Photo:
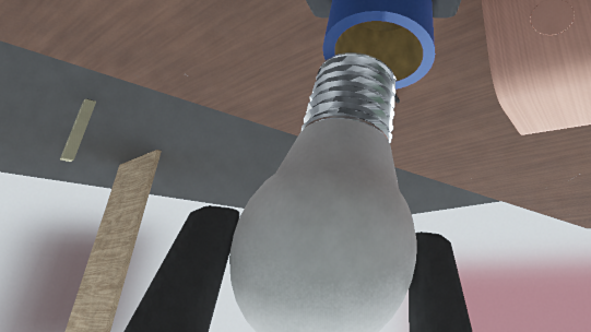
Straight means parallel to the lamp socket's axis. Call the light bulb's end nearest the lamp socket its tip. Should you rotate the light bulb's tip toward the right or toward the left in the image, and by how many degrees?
Toward the left, 3°

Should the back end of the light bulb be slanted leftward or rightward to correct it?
It should be slanted rightward.

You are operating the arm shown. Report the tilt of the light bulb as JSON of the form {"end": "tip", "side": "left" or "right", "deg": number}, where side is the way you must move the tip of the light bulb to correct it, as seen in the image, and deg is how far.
{"end": "tip", "side": "left", "deg": 3}

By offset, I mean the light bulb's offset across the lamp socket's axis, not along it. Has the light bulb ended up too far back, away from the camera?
Yes

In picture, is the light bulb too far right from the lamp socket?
No
